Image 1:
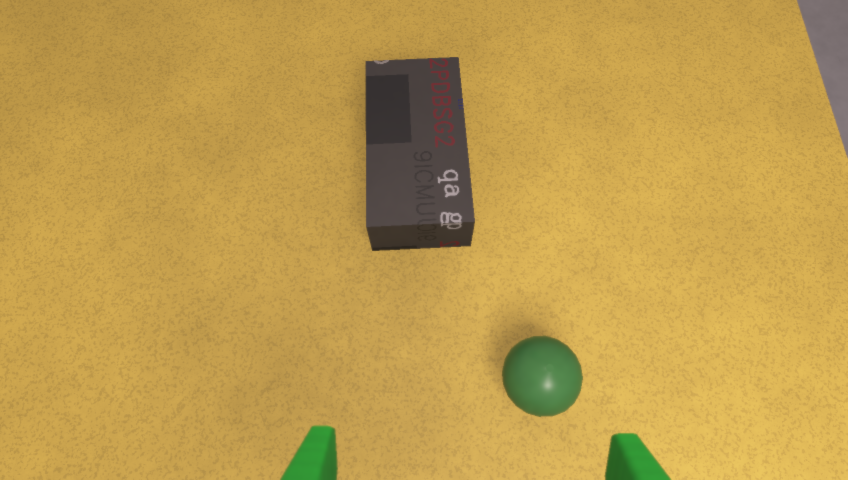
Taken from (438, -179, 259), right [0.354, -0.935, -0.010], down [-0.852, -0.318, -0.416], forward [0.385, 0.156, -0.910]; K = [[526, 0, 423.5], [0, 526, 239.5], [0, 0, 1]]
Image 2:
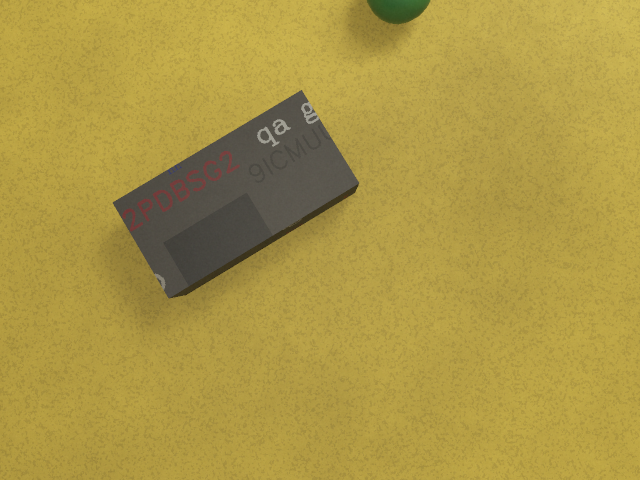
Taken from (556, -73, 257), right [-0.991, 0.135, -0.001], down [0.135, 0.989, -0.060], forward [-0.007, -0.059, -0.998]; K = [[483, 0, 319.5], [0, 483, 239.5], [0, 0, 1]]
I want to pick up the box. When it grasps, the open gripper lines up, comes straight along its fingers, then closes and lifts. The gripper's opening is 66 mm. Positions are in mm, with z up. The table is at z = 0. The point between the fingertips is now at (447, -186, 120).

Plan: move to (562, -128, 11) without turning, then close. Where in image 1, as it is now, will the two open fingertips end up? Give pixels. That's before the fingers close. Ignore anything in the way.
(360, 203) and (483, 205)

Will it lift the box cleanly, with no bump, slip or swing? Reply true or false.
true

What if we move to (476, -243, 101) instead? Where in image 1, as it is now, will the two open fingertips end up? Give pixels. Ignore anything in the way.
(573, 429) and (811, 434)

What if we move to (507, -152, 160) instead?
(280, 122) and (567, 126)
